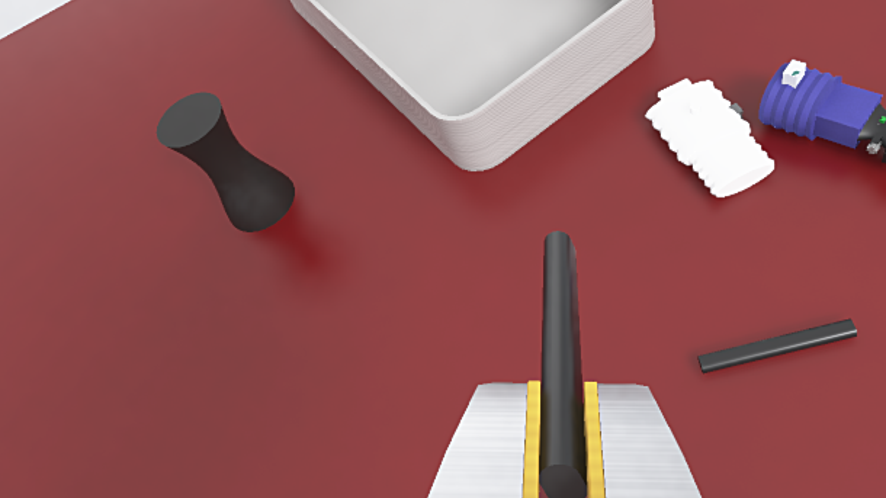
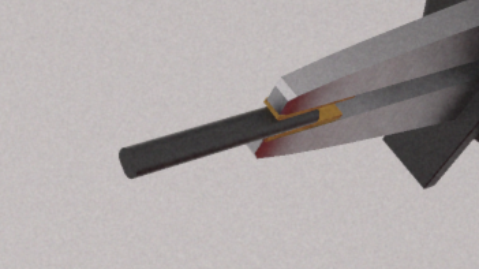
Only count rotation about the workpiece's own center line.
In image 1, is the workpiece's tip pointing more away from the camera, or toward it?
away

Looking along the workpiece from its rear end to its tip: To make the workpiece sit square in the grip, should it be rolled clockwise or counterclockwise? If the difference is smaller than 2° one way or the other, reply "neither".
clockwise

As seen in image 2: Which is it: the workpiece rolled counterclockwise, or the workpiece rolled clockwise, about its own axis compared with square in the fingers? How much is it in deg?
clockwise, 22°

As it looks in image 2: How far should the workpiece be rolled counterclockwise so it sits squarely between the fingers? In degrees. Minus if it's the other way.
22

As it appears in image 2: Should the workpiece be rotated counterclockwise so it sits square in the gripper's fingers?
yes
